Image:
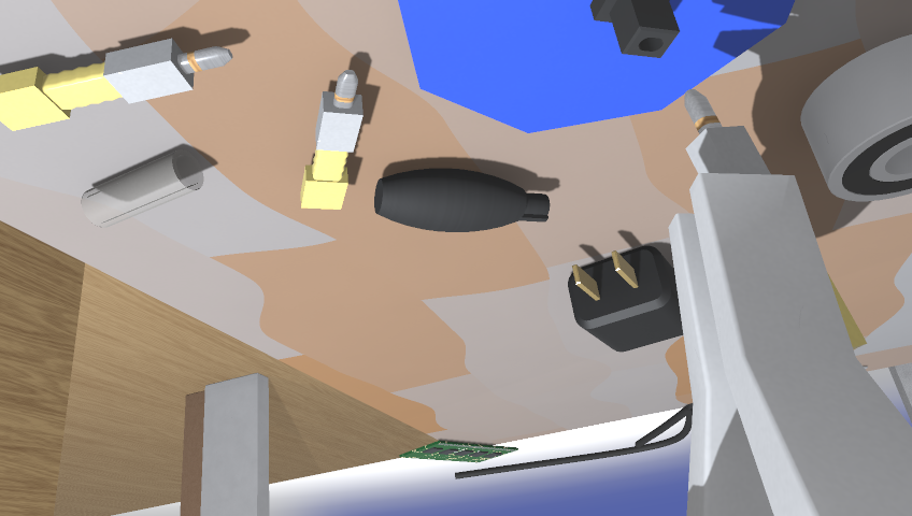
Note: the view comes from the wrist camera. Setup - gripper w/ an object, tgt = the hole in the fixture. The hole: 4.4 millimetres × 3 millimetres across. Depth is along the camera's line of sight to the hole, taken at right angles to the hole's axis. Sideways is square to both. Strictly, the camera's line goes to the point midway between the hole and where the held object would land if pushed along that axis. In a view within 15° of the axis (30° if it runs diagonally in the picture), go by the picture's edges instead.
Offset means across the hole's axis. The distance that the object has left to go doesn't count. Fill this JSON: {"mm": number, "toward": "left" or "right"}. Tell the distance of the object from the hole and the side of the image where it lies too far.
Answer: {"mm": 3.3, "toward": "right"}
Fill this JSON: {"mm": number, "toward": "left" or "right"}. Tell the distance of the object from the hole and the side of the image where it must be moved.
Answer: {"mm": 3.3, "toward": "left"}
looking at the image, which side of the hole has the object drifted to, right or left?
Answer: right
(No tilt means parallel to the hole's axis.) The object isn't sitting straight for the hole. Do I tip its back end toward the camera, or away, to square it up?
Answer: Toward
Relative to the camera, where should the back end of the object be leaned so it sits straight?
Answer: Toward the camera
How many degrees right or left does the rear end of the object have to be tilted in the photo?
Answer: 8° left.
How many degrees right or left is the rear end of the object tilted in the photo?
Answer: 8° right.
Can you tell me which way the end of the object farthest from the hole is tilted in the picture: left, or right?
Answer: Right
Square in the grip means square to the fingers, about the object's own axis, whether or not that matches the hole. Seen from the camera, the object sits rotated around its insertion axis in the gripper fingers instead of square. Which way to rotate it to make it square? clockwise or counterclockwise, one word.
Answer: counterclockwise
